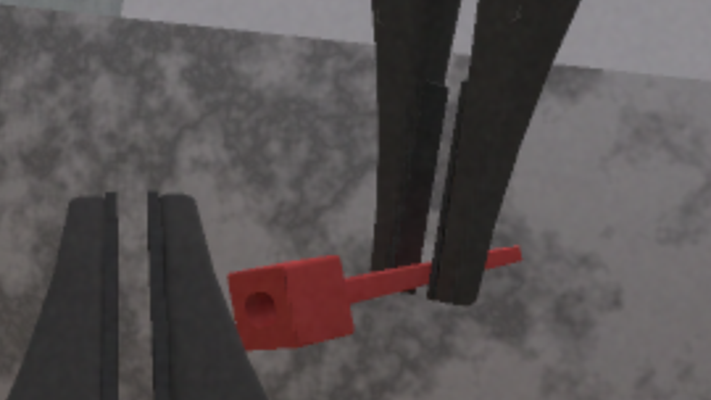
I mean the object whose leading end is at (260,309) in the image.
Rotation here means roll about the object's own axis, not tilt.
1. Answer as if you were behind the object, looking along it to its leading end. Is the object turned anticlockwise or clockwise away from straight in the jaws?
clockwise

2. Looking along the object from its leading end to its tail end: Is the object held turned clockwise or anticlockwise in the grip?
anticlockwise

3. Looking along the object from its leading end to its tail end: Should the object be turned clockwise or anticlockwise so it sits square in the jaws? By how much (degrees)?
15° clockwise
